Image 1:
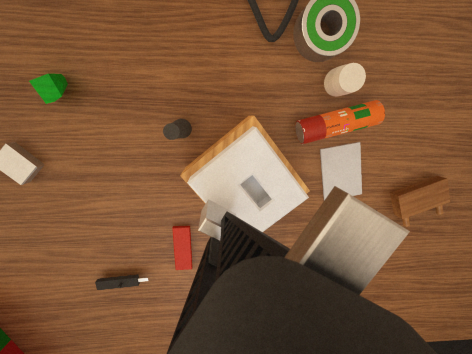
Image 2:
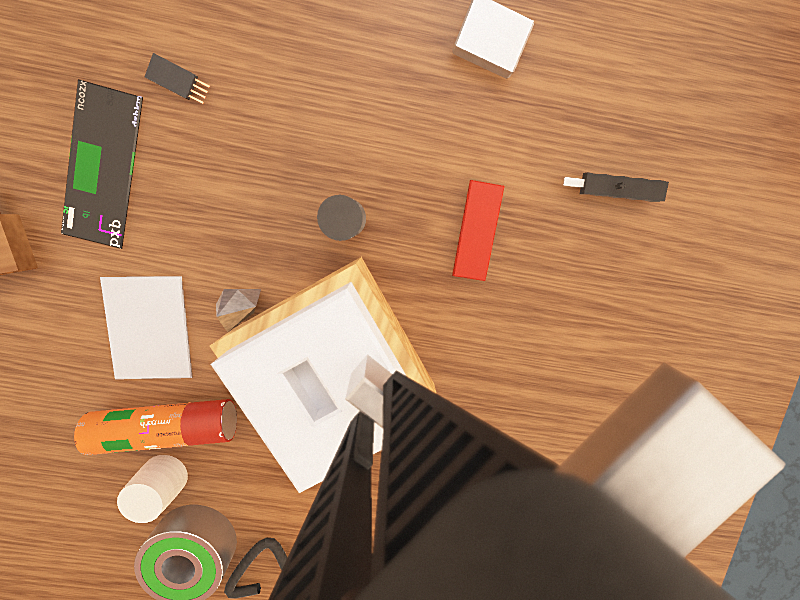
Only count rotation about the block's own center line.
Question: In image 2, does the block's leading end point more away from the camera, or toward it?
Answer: away
